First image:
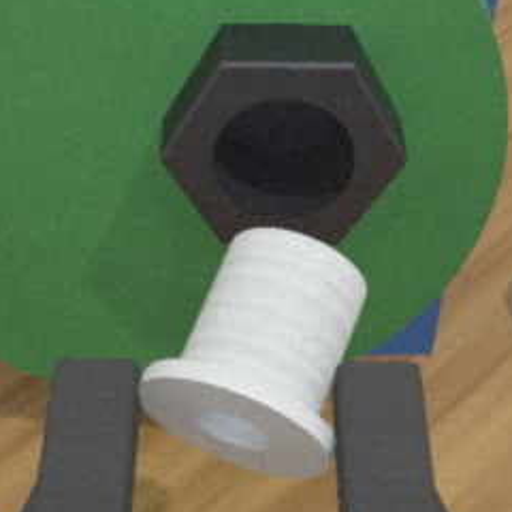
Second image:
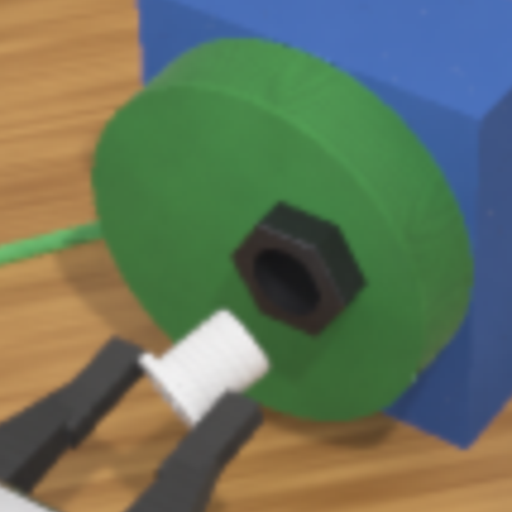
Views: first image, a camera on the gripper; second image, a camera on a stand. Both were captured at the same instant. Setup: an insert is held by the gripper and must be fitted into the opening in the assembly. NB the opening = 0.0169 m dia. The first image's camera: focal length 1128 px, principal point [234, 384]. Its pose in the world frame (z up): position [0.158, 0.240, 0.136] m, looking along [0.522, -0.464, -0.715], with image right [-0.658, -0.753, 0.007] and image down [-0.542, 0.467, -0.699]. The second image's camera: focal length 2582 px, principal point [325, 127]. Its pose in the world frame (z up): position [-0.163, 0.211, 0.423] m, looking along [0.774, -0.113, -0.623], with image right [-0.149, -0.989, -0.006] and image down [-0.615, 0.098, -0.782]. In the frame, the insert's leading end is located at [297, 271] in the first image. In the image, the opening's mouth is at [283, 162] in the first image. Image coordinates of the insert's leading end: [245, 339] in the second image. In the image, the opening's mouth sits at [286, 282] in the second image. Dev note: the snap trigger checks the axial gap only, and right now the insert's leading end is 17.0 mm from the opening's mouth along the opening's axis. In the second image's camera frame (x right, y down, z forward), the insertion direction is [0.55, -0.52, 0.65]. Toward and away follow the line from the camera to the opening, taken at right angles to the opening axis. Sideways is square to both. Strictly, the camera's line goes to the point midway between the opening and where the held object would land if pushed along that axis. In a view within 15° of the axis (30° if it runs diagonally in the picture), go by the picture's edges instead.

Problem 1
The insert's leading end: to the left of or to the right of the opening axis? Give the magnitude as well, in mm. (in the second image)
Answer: 2.4 mm right
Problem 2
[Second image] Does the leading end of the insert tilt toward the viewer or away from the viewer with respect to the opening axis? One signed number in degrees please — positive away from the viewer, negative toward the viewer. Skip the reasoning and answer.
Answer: -29
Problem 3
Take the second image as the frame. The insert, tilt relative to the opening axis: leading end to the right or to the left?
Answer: right
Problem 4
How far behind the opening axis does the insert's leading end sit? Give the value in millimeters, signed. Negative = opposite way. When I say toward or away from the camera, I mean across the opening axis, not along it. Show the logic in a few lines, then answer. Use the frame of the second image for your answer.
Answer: The second image: leading end at [245, 339], opening at [286, 282]
The first image: leading end at [297, 271], opening at [283, 162]
Let g be the gap along the axis, d the offset away from the second image's camera, and s the offset to the right in the second image
s ≈ 2.4 mm
In the second image it looks 14.3 mm out along the axis: 0.79 g + 0.61 d = 14.3
In the first image it looks 1.1 mm across the axis (right is positive): -0.59 d + 0.81 s = 1.1
Solving: g = 17.0 mm, d = 1.4 mm
Final answer: 1.4
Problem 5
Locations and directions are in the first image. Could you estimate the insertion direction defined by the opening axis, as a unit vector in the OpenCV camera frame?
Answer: [0.01, -0.72, 0.70]
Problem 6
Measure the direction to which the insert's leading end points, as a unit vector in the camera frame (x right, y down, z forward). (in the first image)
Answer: [0.36, -0.86, 0.36]
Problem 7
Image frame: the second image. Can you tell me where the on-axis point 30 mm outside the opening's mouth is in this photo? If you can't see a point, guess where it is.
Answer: [203, 365]
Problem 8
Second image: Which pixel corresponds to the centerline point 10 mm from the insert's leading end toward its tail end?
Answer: [207, 370]
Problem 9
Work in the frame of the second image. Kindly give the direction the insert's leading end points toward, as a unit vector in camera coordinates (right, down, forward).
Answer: [0.77, -0.61, 0.20]
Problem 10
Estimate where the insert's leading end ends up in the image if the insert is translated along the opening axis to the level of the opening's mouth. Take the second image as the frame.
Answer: [291, 293]
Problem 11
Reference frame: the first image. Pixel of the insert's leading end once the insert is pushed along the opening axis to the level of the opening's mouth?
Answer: [293, 179]
